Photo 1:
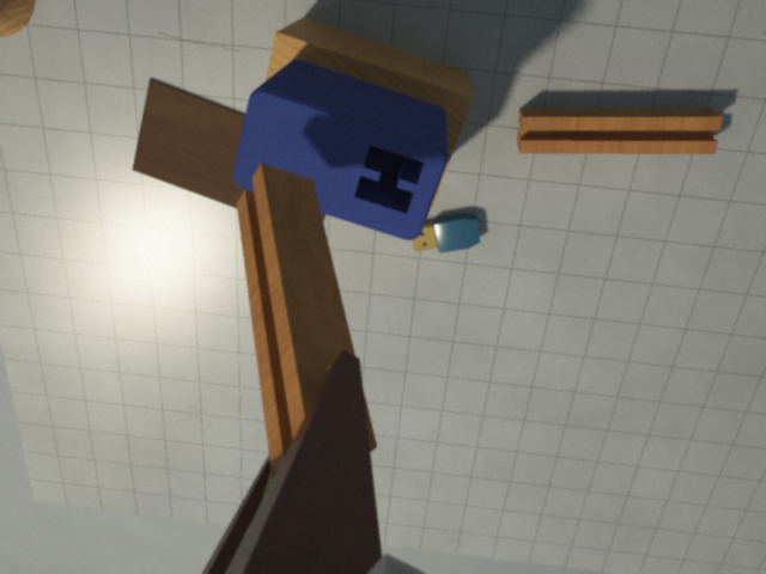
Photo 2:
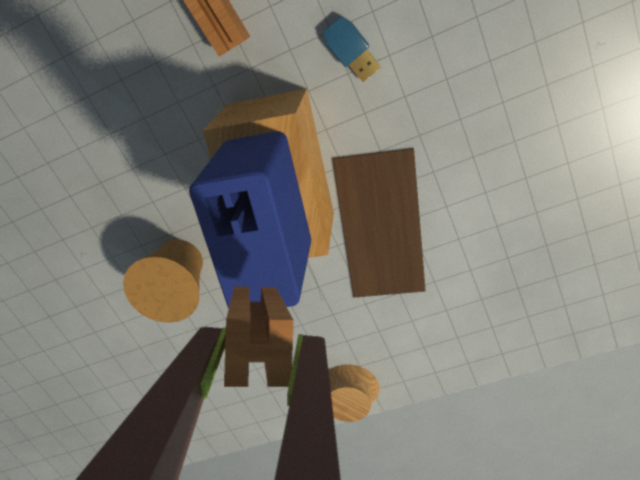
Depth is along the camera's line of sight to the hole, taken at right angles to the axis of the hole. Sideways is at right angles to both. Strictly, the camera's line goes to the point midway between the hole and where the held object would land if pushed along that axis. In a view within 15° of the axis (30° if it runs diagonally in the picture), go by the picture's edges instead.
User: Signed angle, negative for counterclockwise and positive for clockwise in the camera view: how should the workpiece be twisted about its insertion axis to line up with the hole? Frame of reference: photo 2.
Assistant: -14°
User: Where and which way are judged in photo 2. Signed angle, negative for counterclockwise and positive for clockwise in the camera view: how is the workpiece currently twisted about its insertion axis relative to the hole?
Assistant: 14°
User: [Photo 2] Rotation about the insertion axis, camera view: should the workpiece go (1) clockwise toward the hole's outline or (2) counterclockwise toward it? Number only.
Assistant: 2
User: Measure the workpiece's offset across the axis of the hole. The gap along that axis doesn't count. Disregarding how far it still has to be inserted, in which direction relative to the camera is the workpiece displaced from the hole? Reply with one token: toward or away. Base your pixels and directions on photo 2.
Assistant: away
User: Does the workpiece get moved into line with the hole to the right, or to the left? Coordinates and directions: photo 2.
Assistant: left
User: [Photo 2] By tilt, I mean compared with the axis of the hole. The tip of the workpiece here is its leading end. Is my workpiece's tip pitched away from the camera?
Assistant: Yes.
